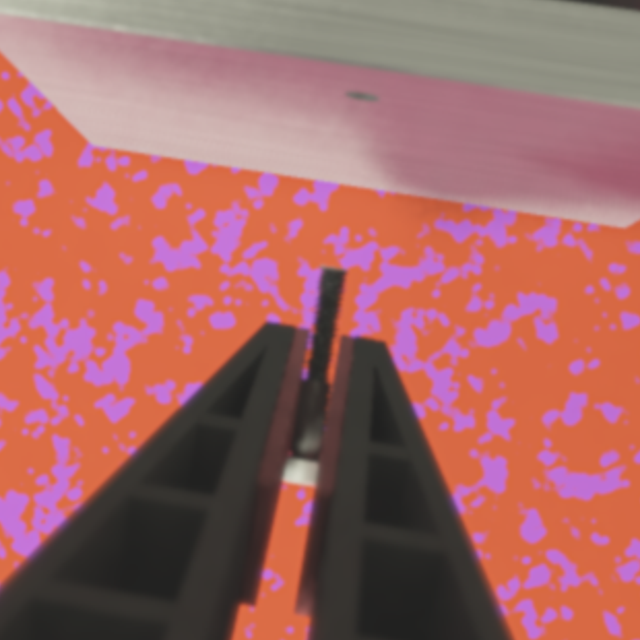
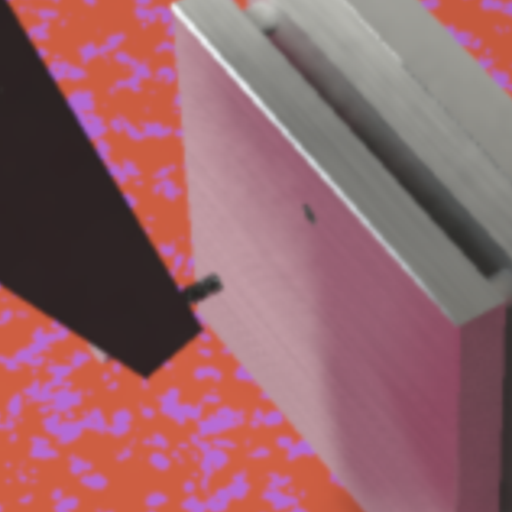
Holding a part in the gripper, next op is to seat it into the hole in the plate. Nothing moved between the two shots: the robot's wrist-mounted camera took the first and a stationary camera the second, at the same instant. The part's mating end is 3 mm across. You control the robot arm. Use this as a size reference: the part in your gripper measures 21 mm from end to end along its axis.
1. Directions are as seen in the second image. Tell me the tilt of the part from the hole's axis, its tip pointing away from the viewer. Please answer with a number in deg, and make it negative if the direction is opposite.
0
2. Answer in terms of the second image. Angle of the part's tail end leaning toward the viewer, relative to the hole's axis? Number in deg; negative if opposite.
0
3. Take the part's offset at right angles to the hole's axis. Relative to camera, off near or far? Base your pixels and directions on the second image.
Far
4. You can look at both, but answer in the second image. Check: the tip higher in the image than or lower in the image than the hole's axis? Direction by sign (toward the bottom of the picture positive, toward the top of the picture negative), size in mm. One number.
2
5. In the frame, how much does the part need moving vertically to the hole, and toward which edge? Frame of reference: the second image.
2 mm, toward the top edge
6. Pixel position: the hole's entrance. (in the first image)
[362, 96]
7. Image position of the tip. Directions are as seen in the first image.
[334, 268]
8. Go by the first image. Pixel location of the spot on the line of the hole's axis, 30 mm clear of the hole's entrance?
[309, 416]
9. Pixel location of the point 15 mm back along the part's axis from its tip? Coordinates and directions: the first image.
[309, 423]
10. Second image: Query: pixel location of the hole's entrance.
[309, 214]
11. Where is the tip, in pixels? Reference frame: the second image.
[217, 281]
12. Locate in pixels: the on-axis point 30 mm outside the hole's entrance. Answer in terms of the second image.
[130, 307]
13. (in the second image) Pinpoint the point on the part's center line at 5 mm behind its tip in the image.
[188, 296]
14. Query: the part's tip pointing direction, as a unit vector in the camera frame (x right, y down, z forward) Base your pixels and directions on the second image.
[0.83, -0.48, 0.29]
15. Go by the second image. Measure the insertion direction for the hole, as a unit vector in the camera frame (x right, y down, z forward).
[0.83, -0.47, 0.29]
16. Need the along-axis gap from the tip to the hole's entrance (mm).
16
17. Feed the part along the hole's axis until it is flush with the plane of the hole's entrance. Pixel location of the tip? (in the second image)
[310, 232]
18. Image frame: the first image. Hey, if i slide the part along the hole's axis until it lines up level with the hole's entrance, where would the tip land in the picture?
[361, 105]
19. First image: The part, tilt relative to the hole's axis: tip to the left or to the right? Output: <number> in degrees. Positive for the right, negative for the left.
0
